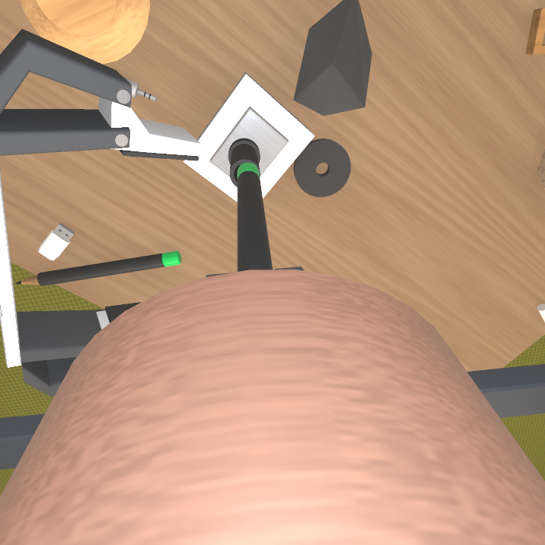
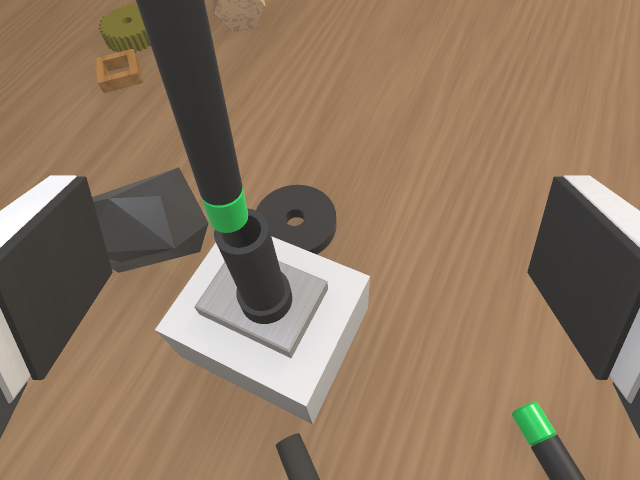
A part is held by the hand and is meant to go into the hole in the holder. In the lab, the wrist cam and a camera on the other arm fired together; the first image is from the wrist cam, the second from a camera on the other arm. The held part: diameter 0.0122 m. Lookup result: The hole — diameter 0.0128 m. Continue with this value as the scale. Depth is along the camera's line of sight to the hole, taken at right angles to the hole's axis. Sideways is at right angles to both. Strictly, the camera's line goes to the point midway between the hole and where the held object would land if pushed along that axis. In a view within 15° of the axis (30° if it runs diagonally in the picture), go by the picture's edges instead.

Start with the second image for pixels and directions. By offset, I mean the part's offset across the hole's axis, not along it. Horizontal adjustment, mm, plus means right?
2.2 mm
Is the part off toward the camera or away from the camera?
away from the camera
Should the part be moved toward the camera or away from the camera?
toward the camera
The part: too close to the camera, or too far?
Too far
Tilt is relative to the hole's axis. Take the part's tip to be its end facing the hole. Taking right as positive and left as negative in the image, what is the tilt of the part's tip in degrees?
-4°
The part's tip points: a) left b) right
a
